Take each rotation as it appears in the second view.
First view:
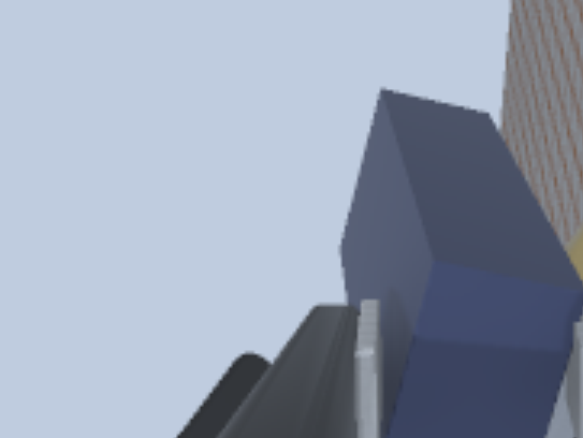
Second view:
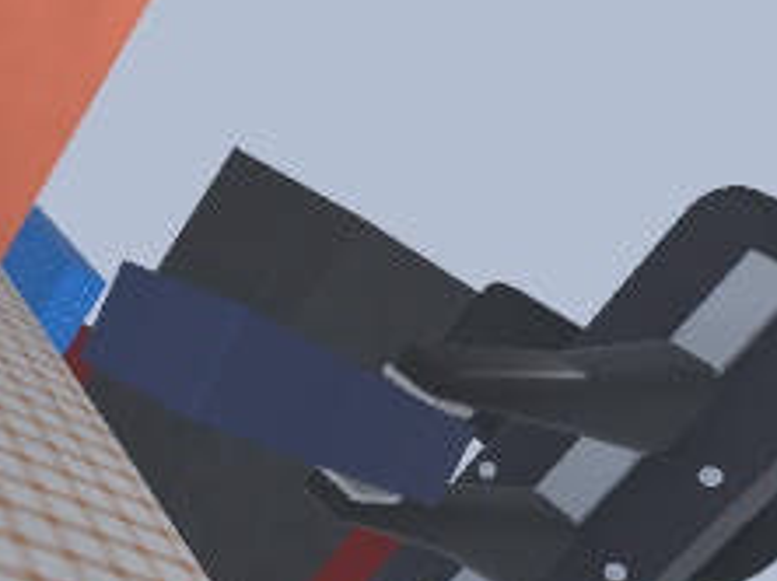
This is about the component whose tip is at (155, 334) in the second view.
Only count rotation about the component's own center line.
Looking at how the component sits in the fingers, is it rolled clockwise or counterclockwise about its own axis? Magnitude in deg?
Counterclockwise, 15°
